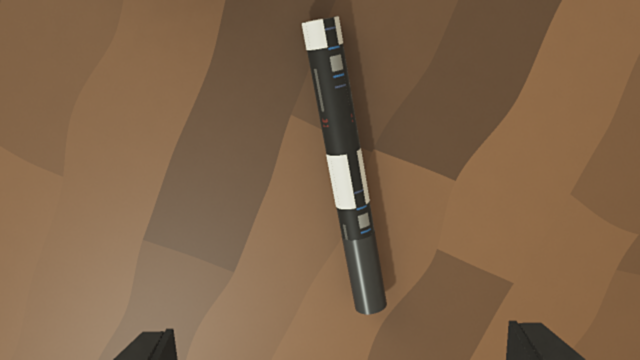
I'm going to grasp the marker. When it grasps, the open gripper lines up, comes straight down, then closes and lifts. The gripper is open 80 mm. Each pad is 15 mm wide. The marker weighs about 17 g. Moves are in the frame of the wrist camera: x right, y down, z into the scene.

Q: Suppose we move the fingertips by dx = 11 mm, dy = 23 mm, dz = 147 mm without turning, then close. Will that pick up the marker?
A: Yes.

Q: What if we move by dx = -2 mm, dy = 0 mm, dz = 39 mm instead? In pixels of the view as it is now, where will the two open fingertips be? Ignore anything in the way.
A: [202, 314] and [457, 308]

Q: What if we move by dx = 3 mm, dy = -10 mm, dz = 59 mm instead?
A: [229, 273] and [457, 267]
